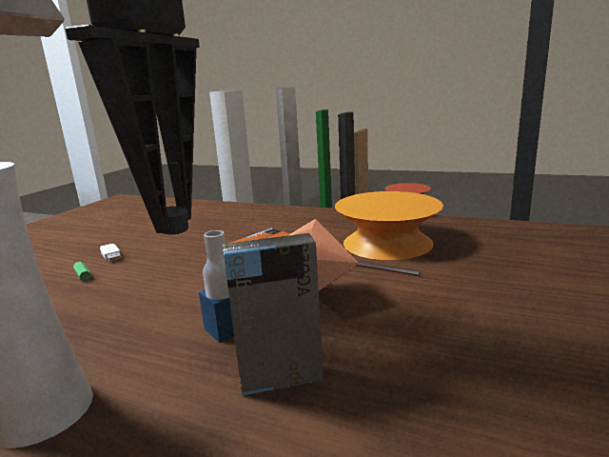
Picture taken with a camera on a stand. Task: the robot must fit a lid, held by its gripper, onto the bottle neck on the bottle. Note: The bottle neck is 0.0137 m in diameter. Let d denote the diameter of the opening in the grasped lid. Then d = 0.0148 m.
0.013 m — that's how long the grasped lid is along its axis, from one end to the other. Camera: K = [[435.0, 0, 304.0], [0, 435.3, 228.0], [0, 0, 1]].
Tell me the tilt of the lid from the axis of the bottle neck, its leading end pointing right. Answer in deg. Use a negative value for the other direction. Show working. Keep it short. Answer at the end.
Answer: Leading end at (173, 228)
10 mm back along its center line: (172, 215)
If it were straight, that would be at (171, 214)
The difference has a component of 1.1 px right
At about 1.5 px/mm, that's 1.1 / 1.5 = 0.7 mm
Its top leans asin(0.7 / 10) = 4° that way, so its leading end points left
Answer: -4
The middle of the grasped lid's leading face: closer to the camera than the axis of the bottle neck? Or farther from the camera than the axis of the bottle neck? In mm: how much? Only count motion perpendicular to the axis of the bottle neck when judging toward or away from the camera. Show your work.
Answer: Leading end at (173, 228), bottle neck at (213, 233)
Gap along the axis ≈ 1.6 mm
Pushed straight on, it lands at (173, 230)
Its miss has a component of 8.4 px farther from the camera
Scale that way ≈ 0.44 px/mm
Offset = 8.4 / 0.44 = 19.1 mm
Answer: farther, 19.1 mm
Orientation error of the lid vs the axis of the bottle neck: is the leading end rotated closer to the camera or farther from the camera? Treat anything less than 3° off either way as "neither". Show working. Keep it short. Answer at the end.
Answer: If it were straight, the lid would be seen about 73° from end-on
It's seen about 66° from end-on
Its top leans 73 - 66 = 7° closer to the camera, so its leading end points farther from the camera
Answer: farther
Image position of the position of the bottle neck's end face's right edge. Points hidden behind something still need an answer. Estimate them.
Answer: (224, 231)
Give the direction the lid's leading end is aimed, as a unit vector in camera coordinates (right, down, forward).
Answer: [-0.05, 0.91, 0.42]
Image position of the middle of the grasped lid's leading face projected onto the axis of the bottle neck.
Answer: (213, 231)
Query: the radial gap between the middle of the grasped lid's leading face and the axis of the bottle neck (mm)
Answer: 32.4 mm
